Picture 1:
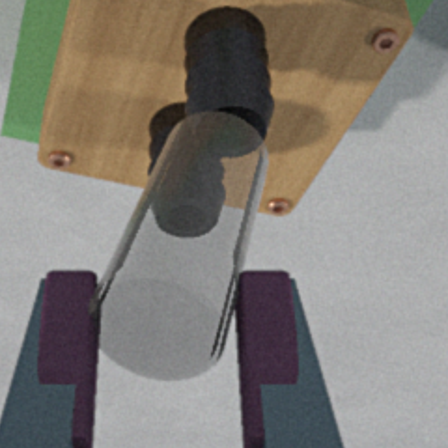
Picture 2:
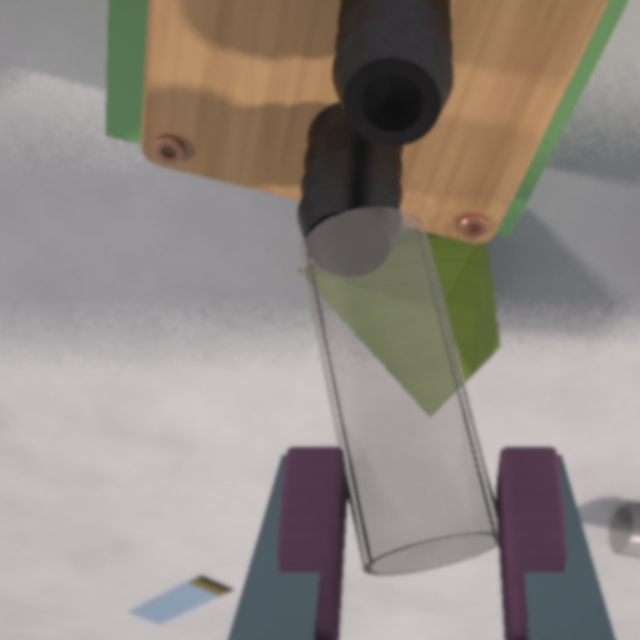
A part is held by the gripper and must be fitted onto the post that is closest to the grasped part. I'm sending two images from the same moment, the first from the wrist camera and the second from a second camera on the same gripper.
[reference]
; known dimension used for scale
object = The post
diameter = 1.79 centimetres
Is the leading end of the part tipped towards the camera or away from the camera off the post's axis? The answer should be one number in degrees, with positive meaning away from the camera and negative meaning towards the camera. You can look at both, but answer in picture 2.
-15
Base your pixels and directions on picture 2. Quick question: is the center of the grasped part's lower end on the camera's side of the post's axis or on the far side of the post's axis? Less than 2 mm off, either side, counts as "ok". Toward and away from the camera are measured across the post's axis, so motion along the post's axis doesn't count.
Camera's side
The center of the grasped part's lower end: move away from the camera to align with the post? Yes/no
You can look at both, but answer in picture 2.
Yes
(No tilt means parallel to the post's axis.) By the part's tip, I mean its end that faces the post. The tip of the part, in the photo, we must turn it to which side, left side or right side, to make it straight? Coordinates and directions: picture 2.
right
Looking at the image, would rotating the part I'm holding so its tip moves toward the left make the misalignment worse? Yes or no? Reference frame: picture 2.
Yes
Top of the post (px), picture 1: (231, 133)
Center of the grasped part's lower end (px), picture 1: (216, 158)
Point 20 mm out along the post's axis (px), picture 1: (236, 211)
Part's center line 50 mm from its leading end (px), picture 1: (158, 322)
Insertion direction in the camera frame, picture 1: [0.00, -0.80, 0.60]
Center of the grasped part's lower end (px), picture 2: (362, 244)
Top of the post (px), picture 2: (347, 245)
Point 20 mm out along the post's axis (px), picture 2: (340, 333)
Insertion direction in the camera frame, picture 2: [0.00, -0.80, 0.60]
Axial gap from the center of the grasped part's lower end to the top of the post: 4 mm
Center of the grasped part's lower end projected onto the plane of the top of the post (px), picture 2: (363, 229)
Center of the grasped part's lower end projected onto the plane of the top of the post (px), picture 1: (215, 145)
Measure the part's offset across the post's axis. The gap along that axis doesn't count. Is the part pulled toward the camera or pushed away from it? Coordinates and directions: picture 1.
pushed
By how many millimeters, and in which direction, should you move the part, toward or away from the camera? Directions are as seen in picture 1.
3 mm toward the camera
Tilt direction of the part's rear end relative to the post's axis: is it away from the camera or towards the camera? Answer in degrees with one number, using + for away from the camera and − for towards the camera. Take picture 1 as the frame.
-18
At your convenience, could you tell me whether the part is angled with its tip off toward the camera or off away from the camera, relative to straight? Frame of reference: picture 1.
Away
